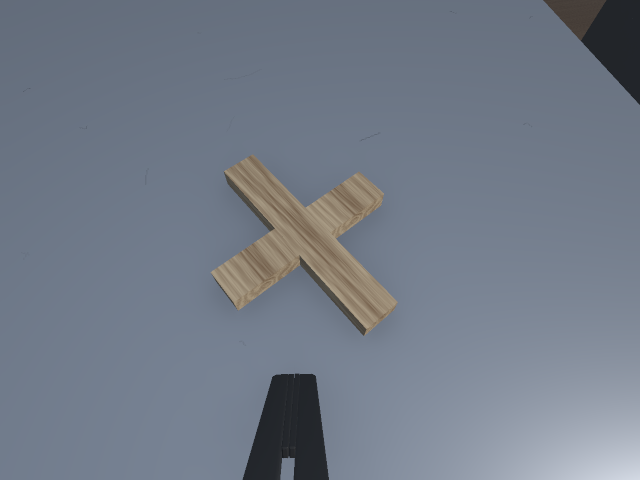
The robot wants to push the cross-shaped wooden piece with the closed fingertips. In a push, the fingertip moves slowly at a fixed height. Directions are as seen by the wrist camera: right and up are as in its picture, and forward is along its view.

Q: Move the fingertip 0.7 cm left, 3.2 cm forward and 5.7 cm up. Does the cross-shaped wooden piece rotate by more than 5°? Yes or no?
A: Yes

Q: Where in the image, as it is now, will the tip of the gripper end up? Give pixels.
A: [284, 246]

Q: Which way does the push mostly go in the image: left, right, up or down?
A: up

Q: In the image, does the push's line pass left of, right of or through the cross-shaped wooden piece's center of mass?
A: Left of it
